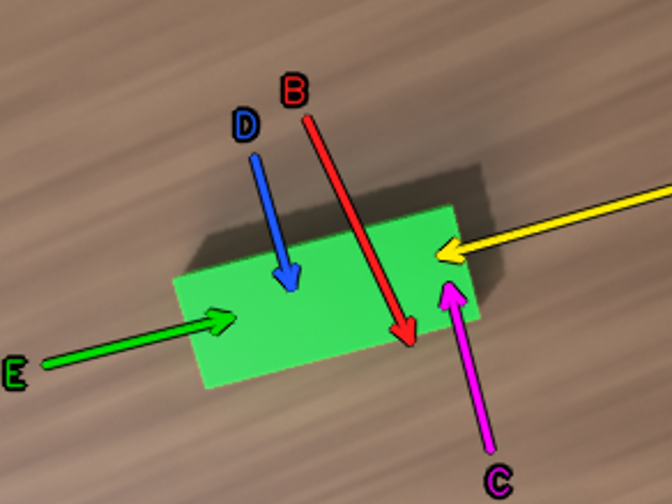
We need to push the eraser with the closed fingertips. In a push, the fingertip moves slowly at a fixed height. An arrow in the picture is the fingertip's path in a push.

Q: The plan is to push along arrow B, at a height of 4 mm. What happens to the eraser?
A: It slides, and turns clockwise by about 50° (seen from above).
